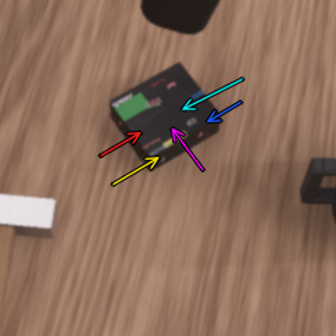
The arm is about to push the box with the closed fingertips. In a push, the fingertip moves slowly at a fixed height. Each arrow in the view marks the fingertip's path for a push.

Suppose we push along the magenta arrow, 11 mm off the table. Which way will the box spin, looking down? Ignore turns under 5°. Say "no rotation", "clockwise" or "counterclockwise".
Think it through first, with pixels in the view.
The push goes from (202, 170) to (172, 129).
In the view, it goes mostly up.
The center of mass is at (164, 116).
The push's line passes through the center of mass.
Pushing up, through the center of mass, slides it with almost no turn.
Answer: no rotation
